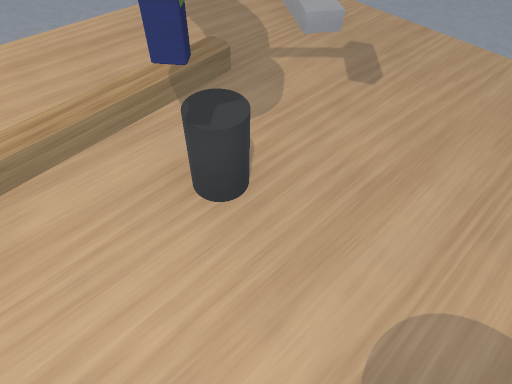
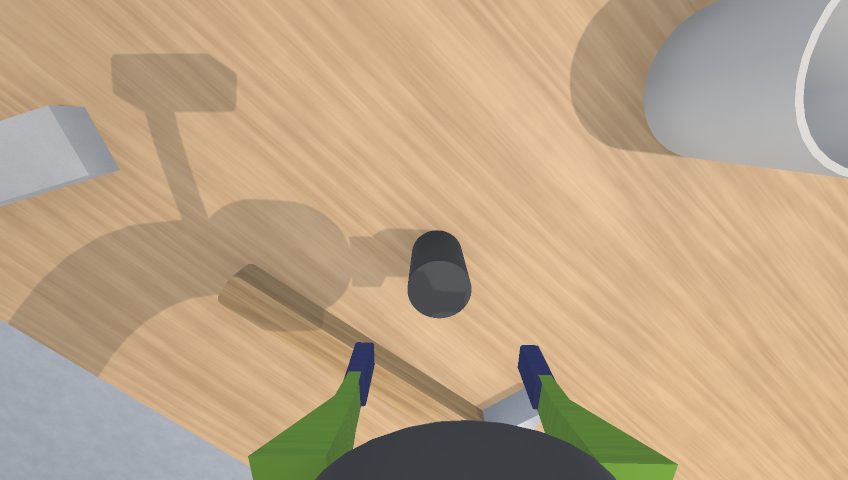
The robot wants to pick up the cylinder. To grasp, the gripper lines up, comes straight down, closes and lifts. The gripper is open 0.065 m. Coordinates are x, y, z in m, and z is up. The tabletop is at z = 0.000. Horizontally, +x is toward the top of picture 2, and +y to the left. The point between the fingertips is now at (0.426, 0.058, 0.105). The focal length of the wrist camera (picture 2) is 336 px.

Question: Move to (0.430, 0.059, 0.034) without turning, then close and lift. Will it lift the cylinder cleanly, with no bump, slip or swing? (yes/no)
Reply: yes

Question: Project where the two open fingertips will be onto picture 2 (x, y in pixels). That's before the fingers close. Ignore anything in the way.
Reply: (389, 277) and (489, 279)

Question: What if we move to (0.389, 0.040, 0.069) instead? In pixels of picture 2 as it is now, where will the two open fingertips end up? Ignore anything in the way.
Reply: (416, 366) and (527, 368)

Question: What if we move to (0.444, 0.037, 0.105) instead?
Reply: (419, 320) and (569, 323)

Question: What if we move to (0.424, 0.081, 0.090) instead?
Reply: (331, 337) and (462, 339)

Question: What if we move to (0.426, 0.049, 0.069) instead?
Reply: (400, 311) and (518, 313)

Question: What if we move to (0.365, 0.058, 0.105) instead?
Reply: (380, 454) and (507, 456)

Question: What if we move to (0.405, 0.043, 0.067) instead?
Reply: (410, 341) and (523, 343)

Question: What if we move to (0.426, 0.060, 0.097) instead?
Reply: (372, 342) and (508, 344)

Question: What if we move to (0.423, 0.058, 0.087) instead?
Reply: (380, 335) and (508, 338)
